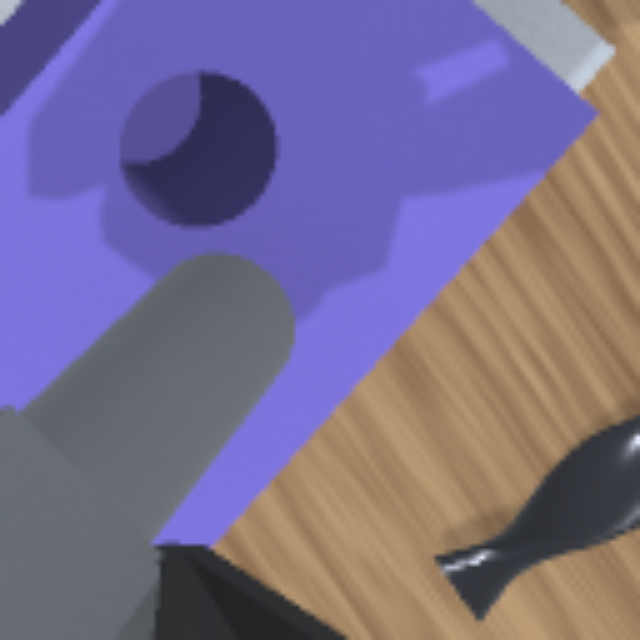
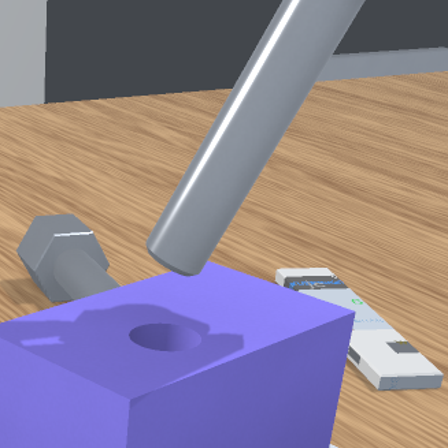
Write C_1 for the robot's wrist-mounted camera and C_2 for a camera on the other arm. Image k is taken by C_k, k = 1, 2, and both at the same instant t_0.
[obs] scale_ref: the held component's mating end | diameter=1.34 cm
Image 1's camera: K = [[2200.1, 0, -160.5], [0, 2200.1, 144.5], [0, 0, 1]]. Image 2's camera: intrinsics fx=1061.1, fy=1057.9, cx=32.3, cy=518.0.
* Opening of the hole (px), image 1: (198, 150)
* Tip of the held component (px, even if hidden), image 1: (225, 320)
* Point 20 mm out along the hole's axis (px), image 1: (242, 186)
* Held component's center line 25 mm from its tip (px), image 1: (150, 403)
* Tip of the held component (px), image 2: (169, 262)
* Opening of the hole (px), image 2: (165, 336)
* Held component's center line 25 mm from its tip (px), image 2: (232, 155)
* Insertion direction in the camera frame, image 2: [-0.02, 0.85, 0.53]
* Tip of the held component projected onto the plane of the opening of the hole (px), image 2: (165, 312)
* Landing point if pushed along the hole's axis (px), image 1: (201, 293)
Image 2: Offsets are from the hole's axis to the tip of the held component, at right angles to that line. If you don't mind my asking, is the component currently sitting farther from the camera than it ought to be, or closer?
farther
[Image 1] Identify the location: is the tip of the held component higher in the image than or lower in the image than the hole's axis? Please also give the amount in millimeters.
13.9 mm lower
